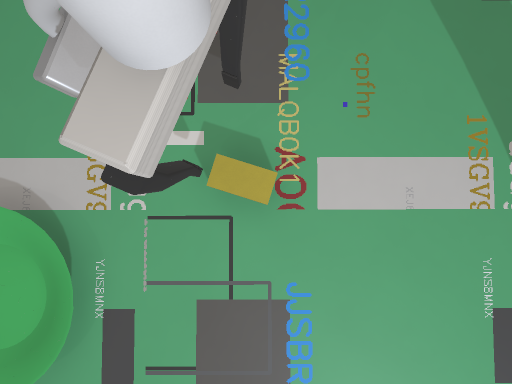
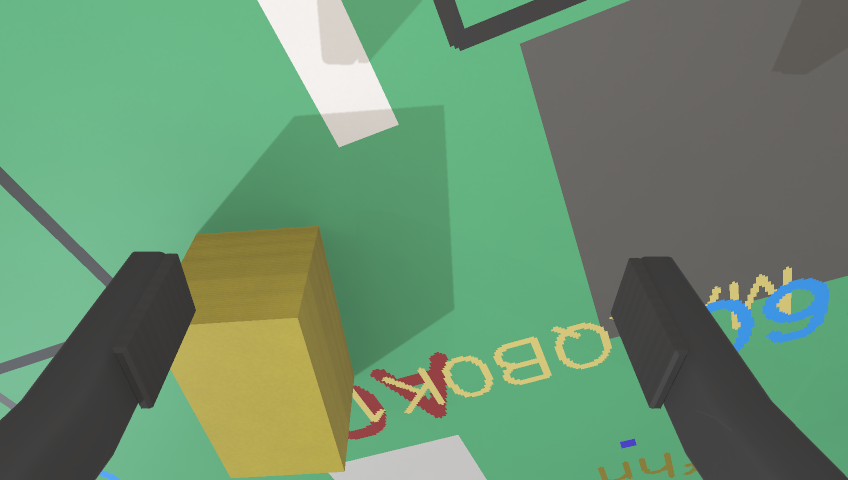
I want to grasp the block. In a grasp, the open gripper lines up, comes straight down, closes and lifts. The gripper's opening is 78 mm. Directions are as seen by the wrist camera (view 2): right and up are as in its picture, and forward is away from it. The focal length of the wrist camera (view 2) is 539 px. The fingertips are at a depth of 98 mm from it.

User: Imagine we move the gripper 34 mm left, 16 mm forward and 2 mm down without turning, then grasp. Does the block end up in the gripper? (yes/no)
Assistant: yes

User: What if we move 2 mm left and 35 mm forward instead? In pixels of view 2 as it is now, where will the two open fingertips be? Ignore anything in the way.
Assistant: [243, 270] and [561, 273]

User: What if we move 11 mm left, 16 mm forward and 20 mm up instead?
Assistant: [167, 180] and [539, 185]
